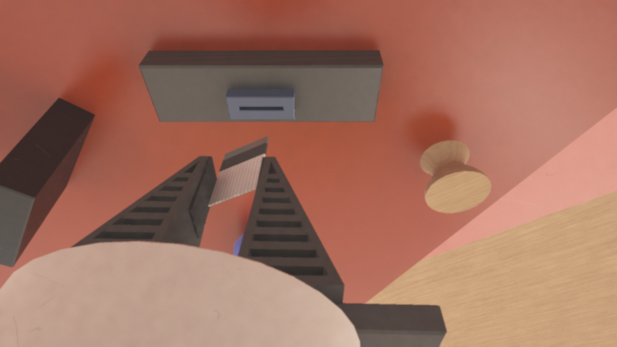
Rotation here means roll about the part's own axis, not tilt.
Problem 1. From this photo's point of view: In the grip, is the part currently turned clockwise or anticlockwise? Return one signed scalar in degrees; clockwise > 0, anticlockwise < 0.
-26.4
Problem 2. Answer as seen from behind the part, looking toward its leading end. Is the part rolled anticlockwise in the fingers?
Yes
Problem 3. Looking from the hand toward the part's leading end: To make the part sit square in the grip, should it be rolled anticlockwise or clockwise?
Clockwise
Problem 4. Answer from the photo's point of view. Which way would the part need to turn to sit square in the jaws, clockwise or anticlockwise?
Clockwise
